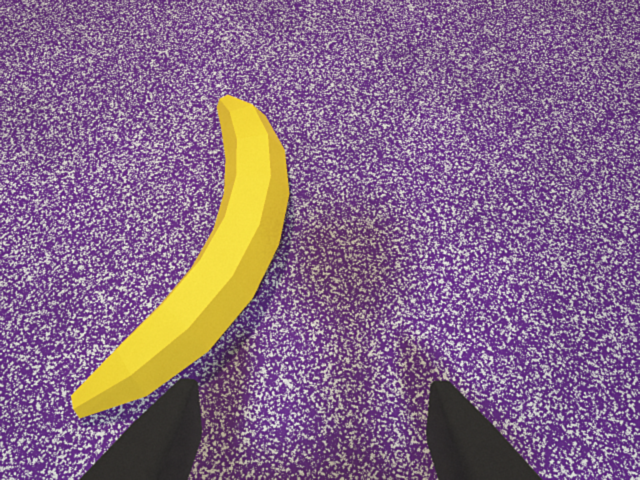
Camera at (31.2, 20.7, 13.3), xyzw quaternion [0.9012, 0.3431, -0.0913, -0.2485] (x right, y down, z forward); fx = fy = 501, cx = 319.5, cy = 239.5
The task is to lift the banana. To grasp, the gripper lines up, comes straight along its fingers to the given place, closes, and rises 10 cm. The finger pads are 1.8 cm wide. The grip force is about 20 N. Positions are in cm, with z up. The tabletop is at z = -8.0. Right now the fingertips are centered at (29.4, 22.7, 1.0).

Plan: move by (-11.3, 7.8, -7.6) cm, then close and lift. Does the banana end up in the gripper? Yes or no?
Yes
